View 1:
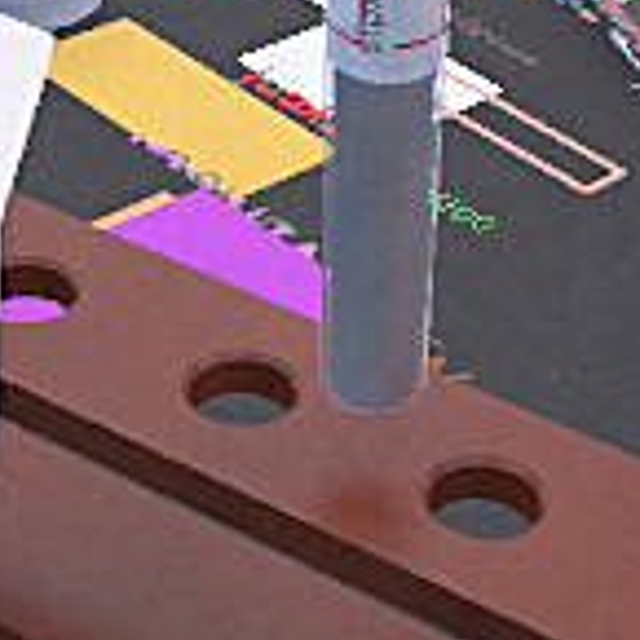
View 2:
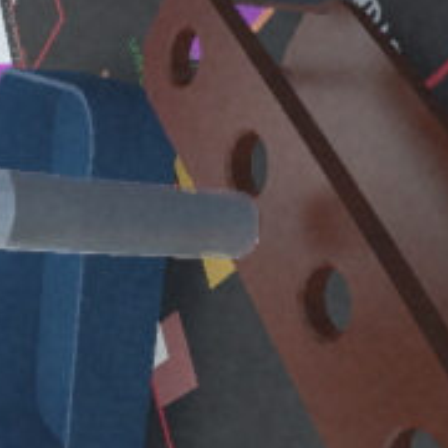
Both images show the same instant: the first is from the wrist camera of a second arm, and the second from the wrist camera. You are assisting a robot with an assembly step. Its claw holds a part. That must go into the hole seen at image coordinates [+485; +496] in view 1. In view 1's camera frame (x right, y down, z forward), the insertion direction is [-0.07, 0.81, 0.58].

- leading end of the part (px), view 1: (372, 386)
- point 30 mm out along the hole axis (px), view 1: (509, 308)
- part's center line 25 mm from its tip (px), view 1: (378, 237)
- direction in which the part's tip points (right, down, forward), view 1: [-0.03, 0.75, 0.66]
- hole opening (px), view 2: (245, 165)
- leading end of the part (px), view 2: (241, 225)
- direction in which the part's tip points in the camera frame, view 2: [0.87, 0.11, 0.49]
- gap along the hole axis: 10.2 mm
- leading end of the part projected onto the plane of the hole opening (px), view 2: (280, 223)
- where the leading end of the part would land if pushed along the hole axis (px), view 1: (367, 446)
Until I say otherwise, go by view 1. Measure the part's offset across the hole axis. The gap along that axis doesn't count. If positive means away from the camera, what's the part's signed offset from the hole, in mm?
+7.2 mm
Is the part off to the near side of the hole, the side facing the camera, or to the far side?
far
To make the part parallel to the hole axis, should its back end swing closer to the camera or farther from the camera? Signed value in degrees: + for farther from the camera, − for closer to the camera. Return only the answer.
+6
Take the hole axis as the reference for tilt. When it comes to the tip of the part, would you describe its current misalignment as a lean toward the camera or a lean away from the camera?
Away
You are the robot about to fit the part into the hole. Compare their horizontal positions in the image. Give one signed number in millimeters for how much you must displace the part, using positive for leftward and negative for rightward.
-15.9 mm
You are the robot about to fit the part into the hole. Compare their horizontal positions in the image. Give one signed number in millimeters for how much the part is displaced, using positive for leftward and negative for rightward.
+15.9 mm
